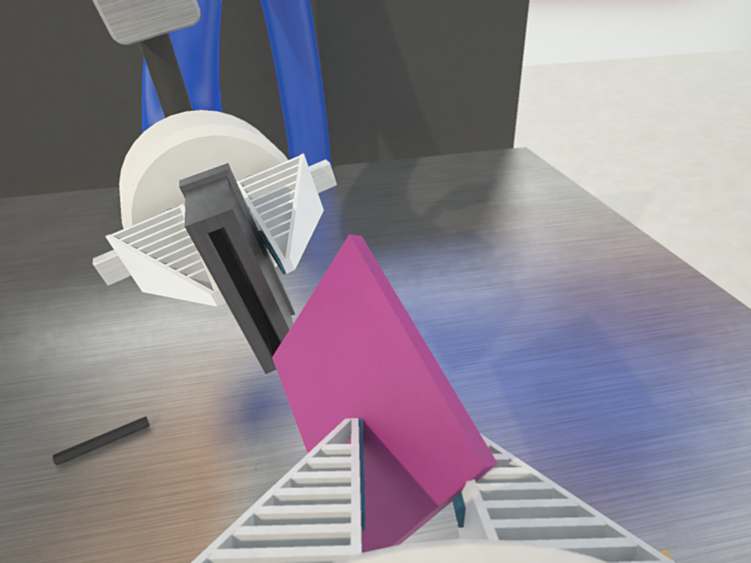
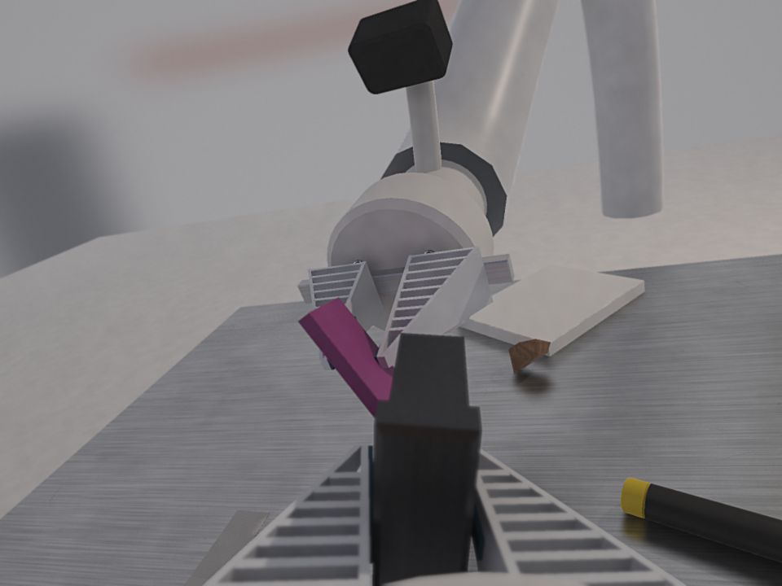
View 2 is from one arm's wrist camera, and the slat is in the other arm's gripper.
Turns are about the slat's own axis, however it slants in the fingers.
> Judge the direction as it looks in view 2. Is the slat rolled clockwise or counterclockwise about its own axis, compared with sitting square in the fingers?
counterclockwise

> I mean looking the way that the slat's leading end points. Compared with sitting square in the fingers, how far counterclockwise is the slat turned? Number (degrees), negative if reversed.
-31
